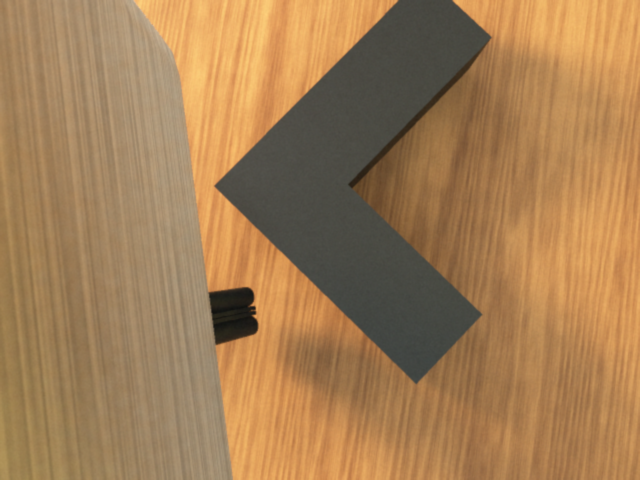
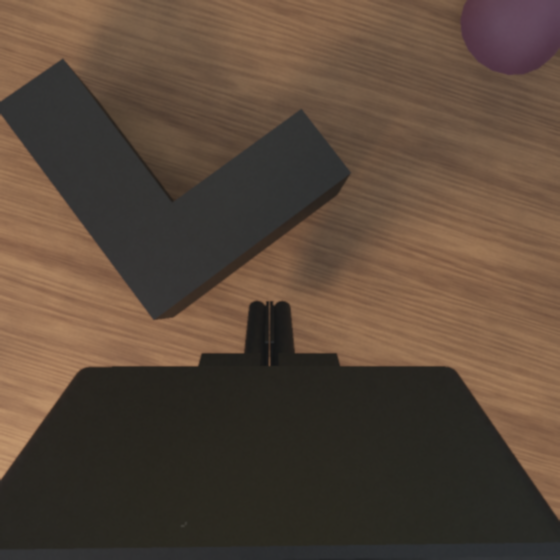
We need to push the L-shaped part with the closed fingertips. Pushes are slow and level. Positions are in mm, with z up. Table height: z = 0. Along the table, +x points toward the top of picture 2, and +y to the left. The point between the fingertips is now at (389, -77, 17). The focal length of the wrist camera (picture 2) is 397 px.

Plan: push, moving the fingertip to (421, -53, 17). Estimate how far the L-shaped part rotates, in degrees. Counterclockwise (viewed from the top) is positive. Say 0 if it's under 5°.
0

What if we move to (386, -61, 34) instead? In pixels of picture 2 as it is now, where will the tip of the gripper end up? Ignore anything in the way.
(223, 335)

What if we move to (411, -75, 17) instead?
(265, 265)

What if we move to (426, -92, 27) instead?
(312, 222)

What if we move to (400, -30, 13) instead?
(150, 294)

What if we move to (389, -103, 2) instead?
(330, 321)
